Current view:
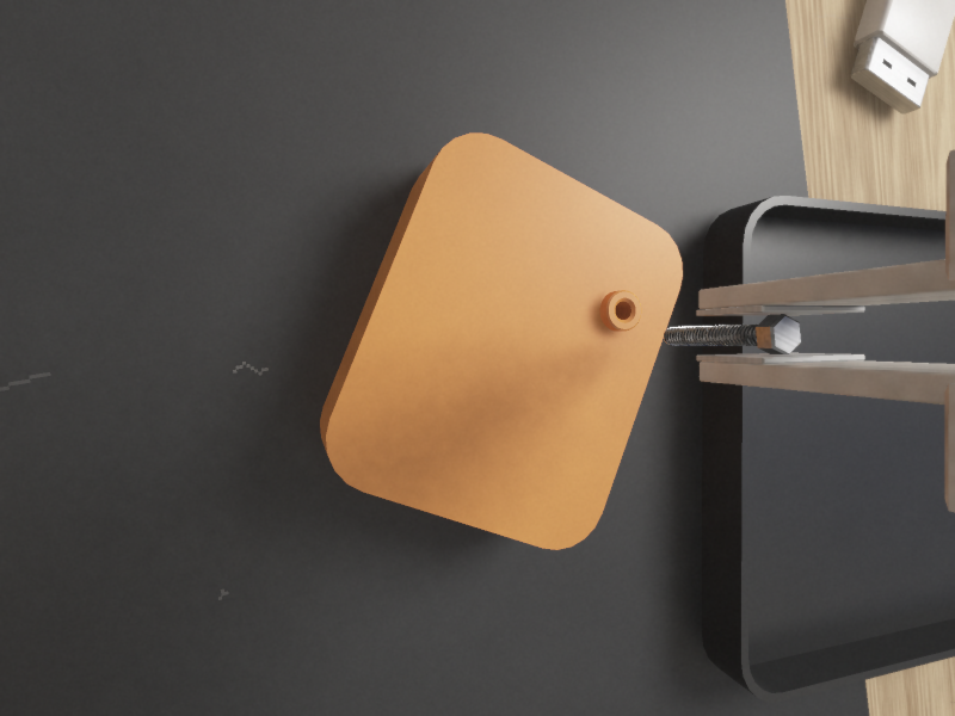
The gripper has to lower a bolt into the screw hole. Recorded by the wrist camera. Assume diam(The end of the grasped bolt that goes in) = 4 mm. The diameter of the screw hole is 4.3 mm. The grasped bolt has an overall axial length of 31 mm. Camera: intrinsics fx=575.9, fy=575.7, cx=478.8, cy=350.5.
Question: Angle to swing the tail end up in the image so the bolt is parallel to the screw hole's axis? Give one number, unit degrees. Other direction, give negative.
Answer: 0.0
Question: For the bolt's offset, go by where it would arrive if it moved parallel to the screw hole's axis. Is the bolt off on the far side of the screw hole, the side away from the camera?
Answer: Yes
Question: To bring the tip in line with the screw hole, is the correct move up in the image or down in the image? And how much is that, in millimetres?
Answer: Up, 6.2 mm
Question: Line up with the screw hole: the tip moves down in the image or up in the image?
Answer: Up
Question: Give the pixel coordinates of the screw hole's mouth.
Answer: (625, 310)
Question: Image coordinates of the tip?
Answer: (670, 336)
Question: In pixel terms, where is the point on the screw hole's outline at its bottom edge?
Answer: (625, 319)
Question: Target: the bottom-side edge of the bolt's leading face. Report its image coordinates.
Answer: (670, 345)
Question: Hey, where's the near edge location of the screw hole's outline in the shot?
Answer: (616, 310)
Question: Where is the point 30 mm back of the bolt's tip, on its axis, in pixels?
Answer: (784, 334)
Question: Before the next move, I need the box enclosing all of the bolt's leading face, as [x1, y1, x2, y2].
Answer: [662, 327, 677, 345]
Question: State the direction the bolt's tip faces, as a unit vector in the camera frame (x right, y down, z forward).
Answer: [-0.32, -0.02, 0.95]
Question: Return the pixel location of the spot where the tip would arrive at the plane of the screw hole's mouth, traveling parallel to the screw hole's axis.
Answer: (646, 336)
